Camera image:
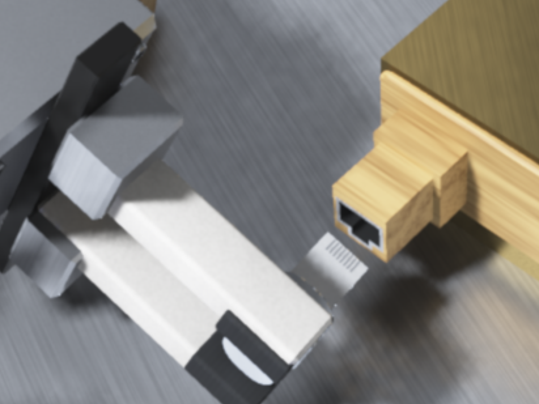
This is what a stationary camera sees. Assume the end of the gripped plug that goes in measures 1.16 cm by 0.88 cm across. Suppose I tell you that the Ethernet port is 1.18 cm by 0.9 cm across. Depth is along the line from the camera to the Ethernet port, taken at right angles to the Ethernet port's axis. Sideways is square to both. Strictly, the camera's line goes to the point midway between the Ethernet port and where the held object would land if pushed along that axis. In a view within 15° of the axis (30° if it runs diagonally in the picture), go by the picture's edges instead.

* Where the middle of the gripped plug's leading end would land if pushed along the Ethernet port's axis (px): (369, 231)
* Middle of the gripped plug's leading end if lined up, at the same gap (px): (333, 248)
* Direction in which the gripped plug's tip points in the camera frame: [0.57, -0.51, 0.64]
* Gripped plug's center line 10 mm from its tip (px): (316, 285)
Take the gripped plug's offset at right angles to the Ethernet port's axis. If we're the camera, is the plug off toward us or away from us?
toward us
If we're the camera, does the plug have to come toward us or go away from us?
away from us
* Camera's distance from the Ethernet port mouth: 36.9 cm
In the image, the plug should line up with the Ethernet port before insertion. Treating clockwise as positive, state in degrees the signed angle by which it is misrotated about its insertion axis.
+23°
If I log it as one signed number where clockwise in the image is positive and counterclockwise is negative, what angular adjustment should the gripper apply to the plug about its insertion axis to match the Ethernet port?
-23°
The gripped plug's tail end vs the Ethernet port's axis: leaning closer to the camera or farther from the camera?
Closer
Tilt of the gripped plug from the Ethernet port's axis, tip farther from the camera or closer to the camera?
Farther
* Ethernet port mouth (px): (359, 224)
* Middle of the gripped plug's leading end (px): (343, 256)
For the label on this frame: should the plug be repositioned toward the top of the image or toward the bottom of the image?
Top
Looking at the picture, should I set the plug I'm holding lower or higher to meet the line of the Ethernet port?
higher
